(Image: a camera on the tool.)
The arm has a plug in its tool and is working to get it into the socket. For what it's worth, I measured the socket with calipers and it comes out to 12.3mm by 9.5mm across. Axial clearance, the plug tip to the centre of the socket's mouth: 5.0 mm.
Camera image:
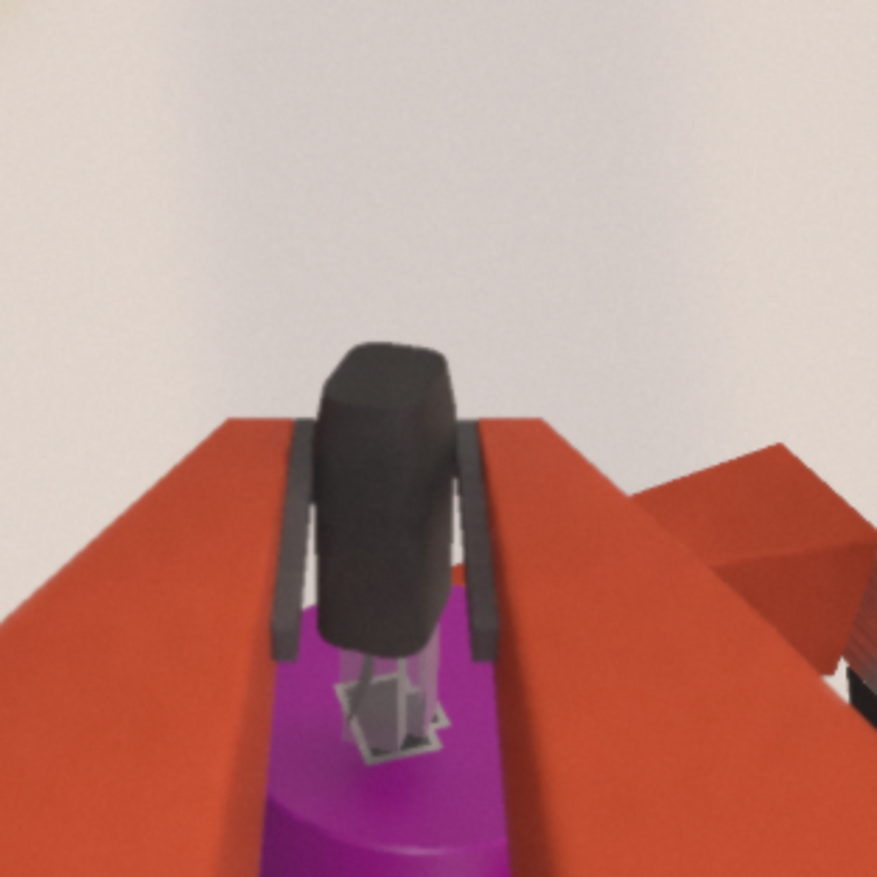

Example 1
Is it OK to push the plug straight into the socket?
No. Roll the plug 35° counterclockwise, as seen from its tail end. Shift the plug 5.3 mm to the far side. Then push it straight in.
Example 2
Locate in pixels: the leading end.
(385, 714)
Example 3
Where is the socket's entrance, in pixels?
(386, 716)
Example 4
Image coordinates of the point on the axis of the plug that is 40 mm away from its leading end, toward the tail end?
(385, 416)
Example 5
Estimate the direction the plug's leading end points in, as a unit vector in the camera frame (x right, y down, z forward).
[0.00, 0.89, 0.46]
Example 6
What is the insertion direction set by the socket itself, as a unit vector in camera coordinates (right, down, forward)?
[0.00, 0.89, 0.46]
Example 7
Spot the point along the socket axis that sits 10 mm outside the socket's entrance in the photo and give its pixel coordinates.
(386, 651)
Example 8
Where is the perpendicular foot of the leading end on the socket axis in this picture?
(386, 684)
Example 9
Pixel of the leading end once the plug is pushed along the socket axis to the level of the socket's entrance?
(385, 747)
